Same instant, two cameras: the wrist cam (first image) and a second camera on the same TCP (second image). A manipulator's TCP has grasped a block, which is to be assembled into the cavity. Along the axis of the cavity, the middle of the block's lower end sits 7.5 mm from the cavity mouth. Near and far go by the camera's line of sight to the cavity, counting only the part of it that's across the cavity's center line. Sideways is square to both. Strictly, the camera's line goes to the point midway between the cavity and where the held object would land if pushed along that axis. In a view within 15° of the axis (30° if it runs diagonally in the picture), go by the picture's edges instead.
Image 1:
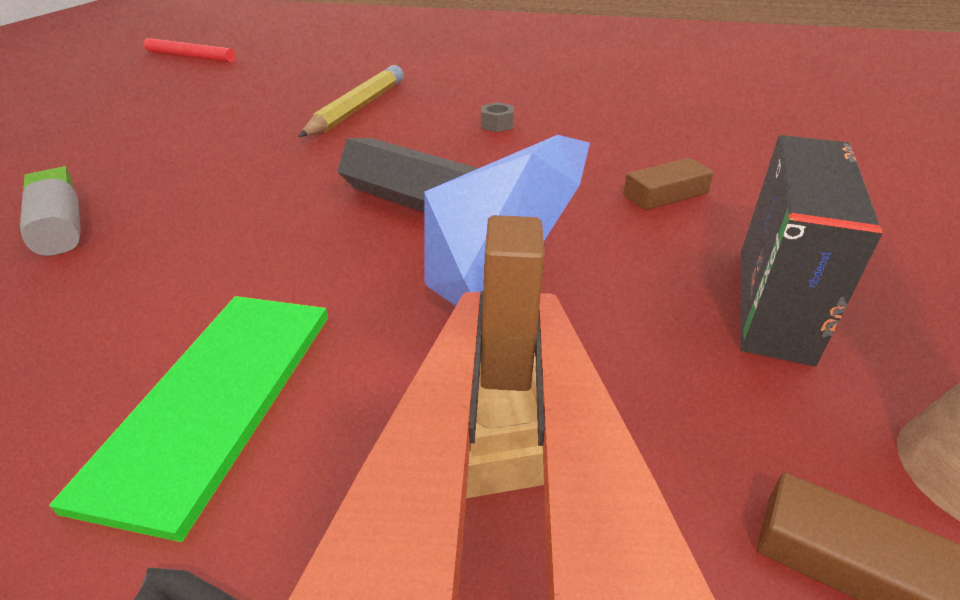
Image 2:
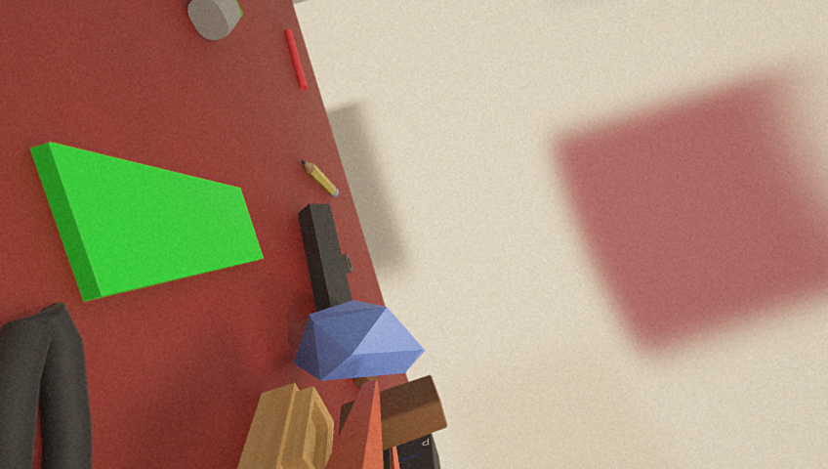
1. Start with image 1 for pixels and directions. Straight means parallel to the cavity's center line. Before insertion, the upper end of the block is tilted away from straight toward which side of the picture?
Right

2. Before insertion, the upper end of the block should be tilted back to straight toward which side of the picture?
Left

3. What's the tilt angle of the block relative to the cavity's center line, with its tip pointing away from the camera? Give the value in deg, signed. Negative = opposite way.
-4

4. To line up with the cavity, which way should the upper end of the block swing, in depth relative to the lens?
Toward the lens

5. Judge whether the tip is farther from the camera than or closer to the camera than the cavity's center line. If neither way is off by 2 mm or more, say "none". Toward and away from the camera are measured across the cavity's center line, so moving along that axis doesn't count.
none

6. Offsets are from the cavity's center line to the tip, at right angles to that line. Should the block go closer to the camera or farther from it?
Farther

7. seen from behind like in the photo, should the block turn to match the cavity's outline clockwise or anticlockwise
anticlockwise

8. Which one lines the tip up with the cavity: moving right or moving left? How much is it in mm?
left, 0.3 mm
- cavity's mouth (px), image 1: (504, 387)
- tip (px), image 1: (506, 367)
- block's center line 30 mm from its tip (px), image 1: (514, 239)
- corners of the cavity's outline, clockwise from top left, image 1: (465, 362), (525, 353), (547, 415), (480, 426)
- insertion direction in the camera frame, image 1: [0.02, 0.78, 0.62]
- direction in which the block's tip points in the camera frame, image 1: [-0.02, 0.82, 0.56]
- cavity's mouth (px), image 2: (321, 436)
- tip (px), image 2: (344, 432)
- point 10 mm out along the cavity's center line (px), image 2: (351, 426)
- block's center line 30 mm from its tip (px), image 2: (435, 400)
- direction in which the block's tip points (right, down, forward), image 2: [-0.95, 0.27, -0.11]
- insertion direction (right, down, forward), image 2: [-0.95, 0.30, -0.04]
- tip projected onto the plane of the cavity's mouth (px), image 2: (320, 440)
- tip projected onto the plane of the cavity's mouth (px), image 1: (505, 391)
